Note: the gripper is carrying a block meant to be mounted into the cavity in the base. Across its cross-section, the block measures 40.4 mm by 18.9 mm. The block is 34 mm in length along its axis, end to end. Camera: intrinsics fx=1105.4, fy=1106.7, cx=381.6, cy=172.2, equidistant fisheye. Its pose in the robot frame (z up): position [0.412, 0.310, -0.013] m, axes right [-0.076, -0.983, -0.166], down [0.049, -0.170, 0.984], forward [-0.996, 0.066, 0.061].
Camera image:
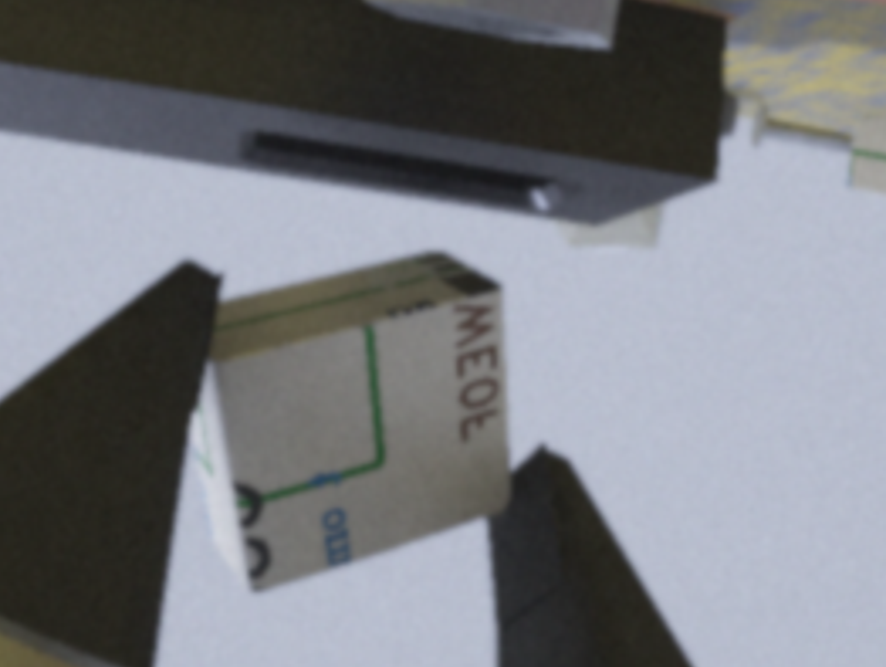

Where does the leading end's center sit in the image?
(337, 299)
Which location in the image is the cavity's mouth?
(406, 173)
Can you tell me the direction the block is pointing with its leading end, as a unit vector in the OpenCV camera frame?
[-0.08, -0.96, -0.27]
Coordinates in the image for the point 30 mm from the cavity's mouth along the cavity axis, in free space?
(377, 398)
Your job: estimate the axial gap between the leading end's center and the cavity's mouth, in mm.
18 mm
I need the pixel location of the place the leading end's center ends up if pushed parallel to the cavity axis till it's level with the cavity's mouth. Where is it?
(356, 164)
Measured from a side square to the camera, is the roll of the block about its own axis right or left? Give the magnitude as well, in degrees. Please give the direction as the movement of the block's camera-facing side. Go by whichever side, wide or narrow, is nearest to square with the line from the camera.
right, 21°
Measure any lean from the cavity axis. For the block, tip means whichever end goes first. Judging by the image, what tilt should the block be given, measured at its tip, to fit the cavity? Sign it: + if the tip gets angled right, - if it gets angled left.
12°
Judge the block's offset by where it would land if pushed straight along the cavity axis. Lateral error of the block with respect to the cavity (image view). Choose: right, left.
Left
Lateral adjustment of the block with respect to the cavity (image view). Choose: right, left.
Right
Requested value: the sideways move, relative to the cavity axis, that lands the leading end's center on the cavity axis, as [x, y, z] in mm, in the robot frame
[-1.9, -6.7, 0.1]
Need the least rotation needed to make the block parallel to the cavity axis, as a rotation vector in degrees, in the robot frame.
[-10, 27, 4]
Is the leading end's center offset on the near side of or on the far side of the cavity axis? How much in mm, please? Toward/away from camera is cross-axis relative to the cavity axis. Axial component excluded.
Hard to tell from this view: probably between 5 mm to the near side and 6 mm to the far side. I'd look again from closer, or from another side.
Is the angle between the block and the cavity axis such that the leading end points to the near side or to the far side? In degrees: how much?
near side, 27°
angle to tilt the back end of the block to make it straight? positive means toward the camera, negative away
+27°
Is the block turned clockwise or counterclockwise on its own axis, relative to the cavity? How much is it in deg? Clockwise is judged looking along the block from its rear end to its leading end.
clockwise, 17°
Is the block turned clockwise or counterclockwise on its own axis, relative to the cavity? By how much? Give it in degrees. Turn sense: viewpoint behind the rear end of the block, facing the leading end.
clockwise, 17°
